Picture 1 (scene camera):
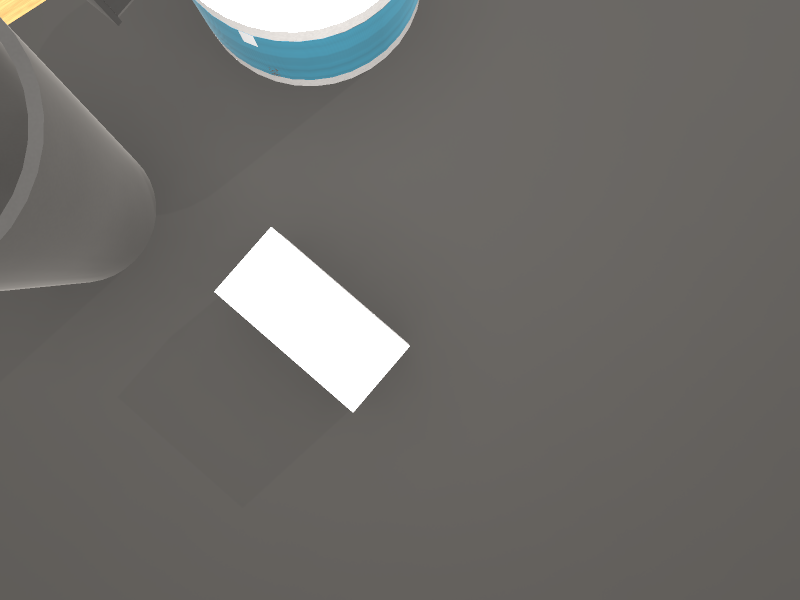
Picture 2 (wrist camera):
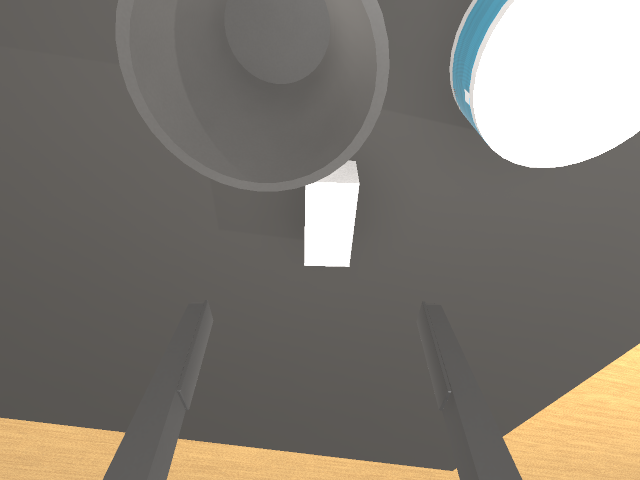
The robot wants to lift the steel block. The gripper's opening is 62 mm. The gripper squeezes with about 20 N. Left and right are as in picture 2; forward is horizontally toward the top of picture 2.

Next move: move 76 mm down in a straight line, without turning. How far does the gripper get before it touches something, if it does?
All the way
